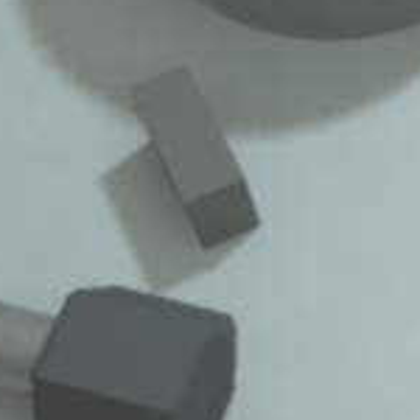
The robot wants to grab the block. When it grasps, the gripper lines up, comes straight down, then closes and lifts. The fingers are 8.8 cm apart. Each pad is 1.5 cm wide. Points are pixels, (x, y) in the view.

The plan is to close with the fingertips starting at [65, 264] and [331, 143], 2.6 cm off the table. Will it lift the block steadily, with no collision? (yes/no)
yes
